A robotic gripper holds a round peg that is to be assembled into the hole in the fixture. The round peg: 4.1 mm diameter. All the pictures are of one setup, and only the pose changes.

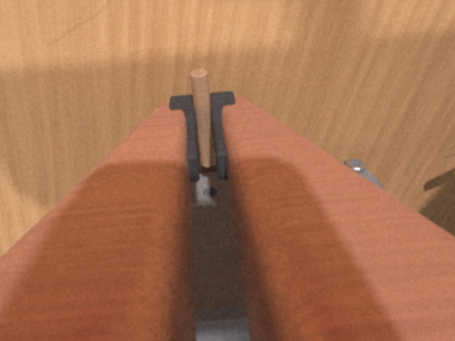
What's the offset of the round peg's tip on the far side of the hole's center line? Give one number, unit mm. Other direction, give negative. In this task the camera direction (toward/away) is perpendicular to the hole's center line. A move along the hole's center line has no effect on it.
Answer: 2.0
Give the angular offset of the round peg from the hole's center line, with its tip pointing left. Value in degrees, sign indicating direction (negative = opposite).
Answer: -1
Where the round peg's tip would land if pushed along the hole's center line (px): (210, 187)

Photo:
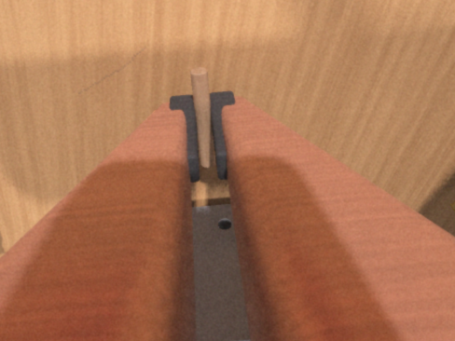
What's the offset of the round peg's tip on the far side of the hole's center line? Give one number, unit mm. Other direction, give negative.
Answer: 1.6
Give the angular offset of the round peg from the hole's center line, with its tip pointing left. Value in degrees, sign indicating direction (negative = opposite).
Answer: 0
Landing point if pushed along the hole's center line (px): (213, 221)

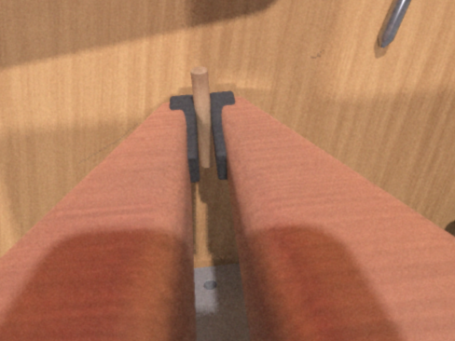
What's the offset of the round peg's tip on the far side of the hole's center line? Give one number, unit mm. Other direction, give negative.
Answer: -1.6
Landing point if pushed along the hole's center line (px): (219, 286)

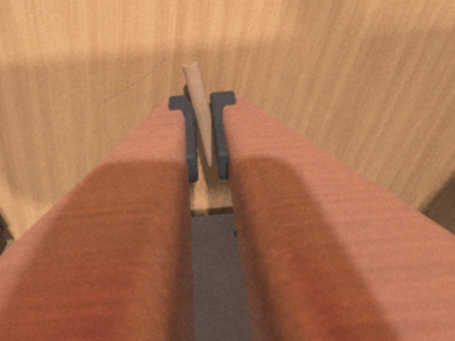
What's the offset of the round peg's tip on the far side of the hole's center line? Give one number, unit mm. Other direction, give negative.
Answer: -0.2
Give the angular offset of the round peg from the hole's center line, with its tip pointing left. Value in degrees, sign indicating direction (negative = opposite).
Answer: -9
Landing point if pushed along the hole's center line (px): (220, 234)

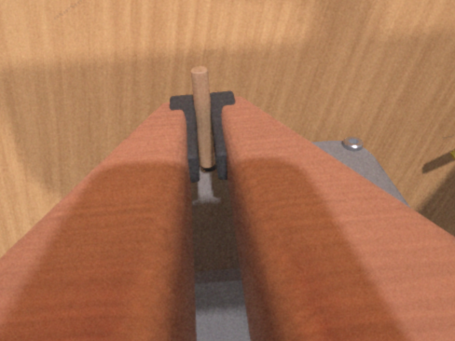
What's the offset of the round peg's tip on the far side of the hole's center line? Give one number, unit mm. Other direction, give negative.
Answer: -4.8
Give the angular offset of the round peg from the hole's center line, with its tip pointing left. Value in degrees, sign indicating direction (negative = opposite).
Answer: 0
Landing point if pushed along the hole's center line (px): (208, 177)
